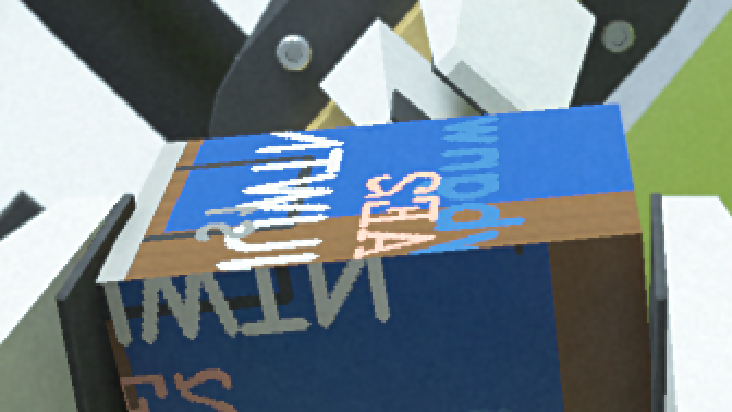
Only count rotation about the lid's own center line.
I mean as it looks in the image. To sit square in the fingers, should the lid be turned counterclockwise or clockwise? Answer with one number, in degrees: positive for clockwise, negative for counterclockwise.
4

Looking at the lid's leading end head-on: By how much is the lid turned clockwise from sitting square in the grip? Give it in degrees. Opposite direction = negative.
4

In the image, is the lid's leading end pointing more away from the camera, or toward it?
away
